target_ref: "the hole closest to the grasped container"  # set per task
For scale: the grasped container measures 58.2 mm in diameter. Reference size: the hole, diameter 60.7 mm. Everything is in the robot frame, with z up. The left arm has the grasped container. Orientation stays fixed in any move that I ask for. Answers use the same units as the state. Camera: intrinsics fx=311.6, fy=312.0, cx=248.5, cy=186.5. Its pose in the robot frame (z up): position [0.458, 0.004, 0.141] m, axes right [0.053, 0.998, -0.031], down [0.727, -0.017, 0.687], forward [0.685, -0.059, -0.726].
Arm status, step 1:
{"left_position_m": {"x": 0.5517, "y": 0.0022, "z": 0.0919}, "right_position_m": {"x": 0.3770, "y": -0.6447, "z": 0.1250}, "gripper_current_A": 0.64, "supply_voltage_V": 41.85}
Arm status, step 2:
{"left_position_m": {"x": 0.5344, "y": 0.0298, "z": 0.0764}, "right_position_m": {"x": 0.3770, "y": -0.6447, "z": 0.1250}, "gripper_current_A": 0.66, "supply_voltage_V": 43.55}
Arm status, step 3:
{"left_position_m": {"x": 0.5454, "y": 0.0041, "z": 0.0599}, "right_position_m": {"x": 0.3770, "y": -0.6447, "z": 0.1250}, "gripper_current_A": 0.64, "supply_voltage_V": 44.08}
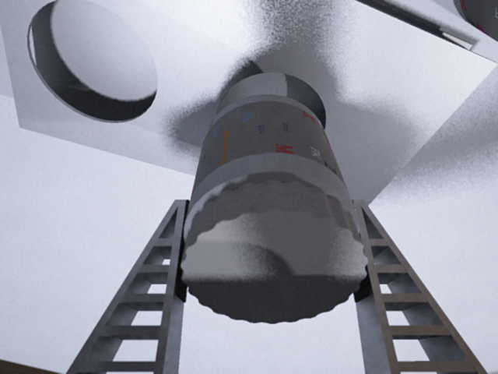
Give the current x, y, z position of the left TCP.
{"x": 0.5454, "y": 0.0041, "z": 0.0599}

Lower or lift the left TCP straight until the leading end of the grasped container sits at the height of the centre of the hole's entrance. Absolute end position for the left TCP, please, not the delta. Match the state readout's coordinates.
{"x": 0.5454, "y": 0.0041, "z": 0.0320}
